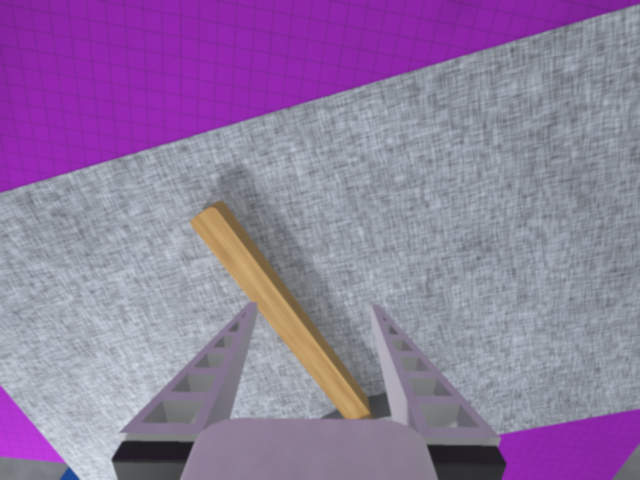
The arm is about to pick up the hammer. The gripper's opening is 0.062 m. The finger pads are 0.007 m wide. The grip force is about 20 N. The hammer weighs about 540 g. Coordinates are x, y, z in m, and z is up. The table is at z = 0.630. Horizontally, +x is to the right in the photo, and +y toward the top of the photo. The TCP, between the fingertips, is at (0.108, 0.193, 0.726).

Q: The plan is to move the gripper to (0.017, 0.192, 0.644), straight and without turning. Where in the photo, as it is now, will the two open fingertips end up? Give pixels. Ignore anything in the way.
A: (162, 250) and (240, 252)

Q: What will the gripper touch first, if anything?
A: The hammer

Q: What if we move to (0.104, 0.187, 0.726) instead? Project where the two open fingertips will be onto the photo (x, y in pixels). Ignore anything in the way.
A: (252, 316) and (363, 318)

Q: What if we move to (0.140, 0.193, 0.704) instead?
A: (317, 287) and (417, 289)

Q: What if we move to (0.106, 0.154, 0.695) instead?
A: (268, 329) and (358, 331)

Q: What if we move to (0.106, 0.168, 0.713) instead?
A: (261, 329) and (361, 331)
